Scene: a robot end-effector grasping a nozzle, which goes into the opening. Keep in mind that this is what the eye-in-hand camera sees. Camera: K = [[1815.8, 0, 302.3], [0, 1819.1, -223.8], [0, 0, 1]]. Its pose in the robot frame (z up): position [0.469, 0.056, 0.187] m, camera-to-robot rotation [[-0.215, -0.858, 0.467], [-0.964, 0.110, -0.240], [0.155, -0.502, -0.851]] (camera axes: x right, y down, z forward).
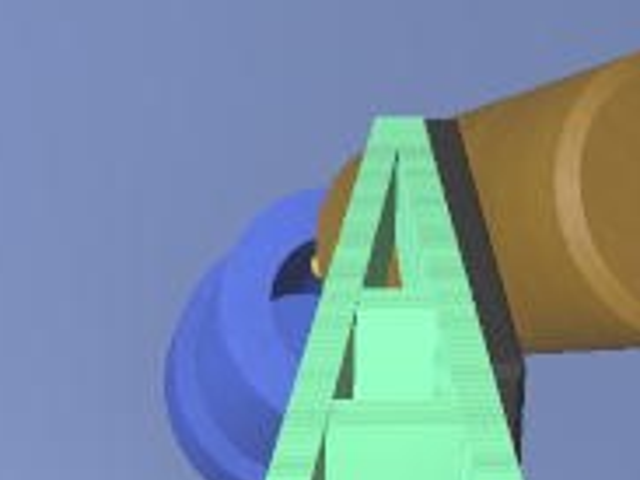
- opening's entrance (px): (339, 304)
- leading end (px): (323, 265)
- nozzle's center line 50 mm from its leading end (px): (601, 209)
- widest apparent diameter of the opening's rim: 144 px
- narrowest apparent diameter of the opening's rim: 136 px
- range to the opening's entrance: 16.4 cm
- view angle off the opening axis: 17 degrees
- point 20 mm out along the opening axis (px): (384, 238)
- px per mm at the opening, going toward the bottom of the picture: 11.7
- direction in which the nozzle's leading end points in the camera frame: [-0.33, 0.31, 0.89]
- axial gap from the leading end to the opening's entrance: 1.5 mm
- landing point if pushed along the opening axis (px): (320, 269)
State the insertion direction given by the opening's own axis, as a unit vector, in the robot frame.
[0.00, 0.00, -1.00]
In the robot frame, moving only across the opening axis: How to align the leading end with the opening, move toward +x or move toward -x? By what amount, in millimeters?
-x, 3.2 mm
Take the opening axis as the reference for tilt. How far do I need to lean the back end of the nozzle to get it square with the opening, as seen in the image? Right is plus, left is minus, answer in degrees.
-11°
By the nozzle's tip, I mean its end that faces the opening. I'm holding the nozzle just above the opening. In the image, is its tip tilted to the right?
No
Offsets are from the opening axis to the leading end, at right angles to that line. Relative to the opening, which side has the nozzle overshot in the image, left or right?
Left
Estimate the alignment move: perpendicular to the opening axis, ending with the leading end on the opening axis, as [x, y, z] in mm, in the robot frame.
[-3.2, -1.0, 0.0]
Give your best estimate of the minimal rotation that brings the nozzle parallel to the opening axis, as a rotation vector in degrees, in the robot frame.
[-8, 13, 0]
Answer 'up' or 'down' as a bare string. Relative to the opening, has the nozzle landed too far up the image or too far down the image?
up
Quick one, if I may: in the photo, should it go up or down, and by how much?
Down, 2.9 mm
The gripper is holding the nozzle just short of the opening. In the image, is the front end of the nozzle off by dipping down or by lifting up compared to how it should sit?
up
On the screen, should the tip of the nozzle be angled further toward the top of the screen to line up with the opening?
No
